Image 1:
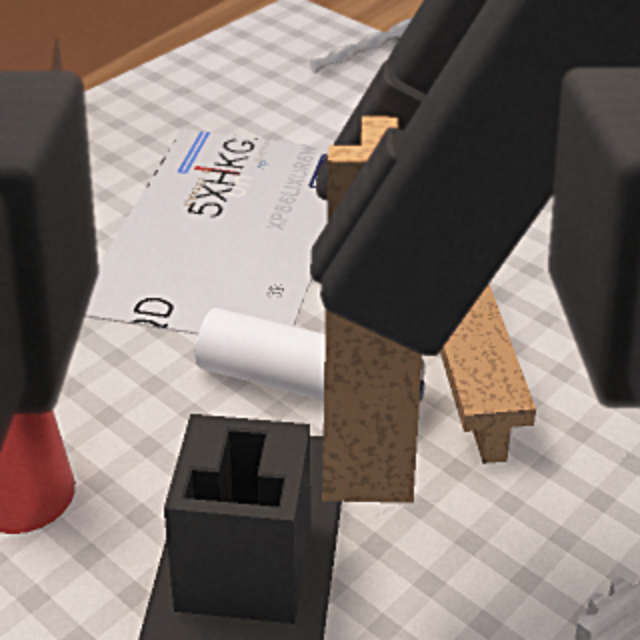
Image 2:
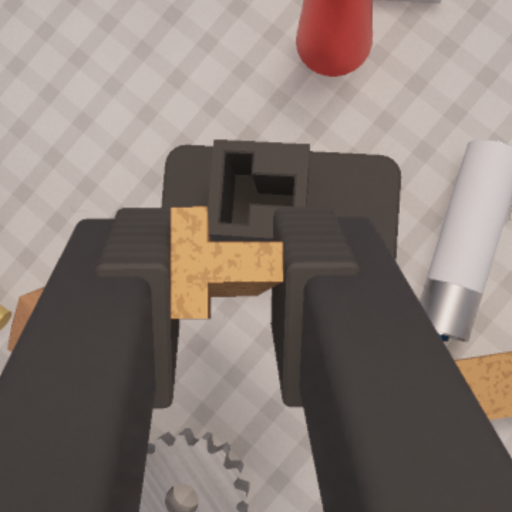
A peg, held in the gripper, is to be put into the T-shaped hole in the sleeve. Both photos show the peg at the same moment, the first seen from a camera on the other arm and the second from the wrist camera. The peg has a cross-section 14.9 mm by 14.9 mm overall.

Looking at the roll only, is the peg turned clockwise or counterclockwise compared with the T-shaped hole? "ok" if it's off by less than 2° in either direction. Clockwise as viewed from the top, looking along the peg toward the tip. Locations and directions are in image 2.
counterclockwise

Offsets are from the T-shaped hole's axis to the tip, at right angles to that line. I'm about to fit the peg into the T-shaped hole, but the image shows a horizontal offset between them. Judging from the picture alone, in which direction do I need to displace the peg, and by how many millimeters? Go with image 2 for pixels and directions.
Right, 7.3 mm.

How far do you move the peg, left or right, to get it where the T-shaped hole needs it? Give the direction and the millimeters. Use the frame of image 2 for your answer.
7.3 mm right

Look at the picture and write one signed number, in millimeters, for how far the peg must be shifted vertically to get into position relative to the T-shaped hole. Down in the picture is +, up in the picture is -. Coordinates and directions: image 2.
-22.6 mm

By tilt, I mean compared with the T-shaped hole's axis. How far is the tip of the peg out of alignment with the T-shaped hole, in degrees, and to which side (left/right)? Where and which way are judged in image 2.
7 degrees, left

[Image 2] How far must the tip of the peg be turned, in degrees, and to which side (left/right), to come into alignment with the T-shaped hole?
7 degrees, right
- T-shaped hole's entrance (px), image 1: x=239, y=464
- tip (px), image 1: x=367, y=471
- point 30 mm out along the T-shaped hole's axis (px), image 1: x=233, y=337
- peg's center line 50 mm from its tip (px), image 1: x=377, y=213
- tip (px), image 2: x=222, y=284
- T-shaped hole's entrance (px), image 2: x=257, y=189
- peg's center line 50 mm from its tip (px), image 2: x=225, y=268
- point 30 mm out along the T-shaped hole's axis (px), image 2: x=247, y=160
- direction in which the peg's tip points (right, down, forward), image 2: [-0.02, 0.08, 1.00]
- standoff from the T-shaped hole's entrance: 7.3 mm
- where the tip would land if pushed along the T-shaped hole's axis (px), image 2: x=226, y=286
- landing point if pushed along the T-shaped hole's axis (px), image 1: x=366, y=500

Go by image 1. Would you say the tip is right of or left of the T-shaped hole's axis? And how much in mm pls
right, 22.2 mm
